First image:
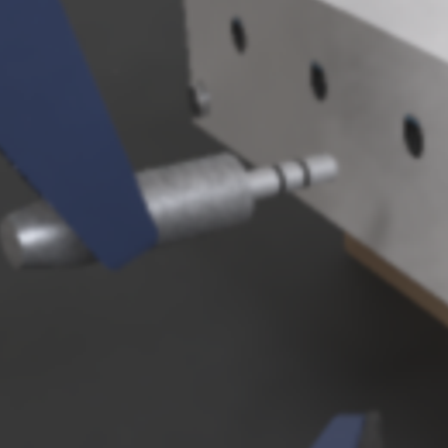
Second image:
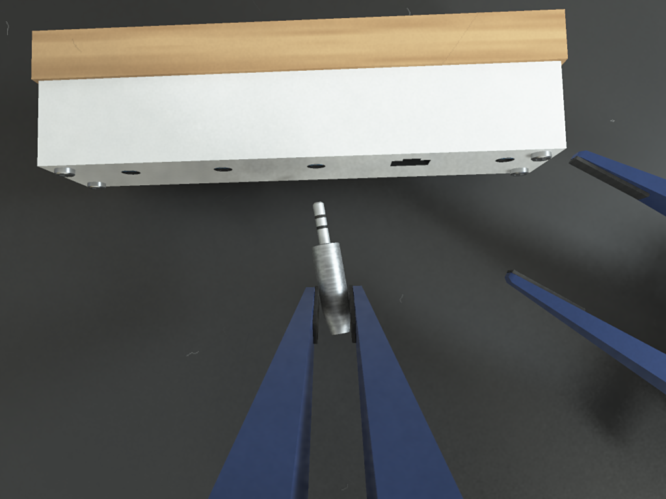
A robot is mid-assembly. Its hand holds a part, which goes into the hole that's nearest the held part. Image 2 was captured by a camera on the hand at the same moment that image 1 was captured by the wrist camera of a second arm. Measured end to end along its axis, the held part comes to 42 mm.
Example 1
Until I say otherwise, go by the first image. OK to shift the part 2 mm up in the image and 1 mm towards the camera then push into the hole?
Not yet. Tilt the part's back end 3 degrees up in the image and 8 degrees away from the camera, pivoting on its leading end. Then make that move, and slide it straight in.

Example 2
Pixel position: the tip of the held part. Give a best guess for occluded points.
(332, 166)

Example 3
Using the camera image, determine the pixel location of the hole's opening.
(413, 136)

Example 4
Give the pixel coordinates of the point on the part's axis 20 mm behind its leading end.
(188, 200)

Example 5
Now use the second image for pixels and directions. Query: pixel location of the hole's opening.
(316, 166)

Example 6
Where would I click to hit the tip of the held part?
(317, 202)

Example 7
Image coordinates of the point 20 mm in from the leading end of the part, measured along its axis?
(328, 264)

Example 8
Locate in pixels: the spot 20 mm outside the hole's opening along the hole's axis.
(317, 228)

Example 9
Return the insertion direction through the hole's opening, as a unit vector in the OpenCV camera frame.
[-0.03, -1.00, 0.08]

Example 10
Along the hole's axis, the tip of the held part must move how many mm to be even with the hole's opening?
11 mm

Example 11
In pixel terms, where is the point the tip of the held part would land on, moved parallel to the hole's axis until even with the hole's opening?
(317, 167)

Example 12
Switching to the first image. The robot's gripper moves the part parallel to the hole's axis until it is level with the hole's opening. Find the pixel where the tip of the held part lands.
(414, 151)
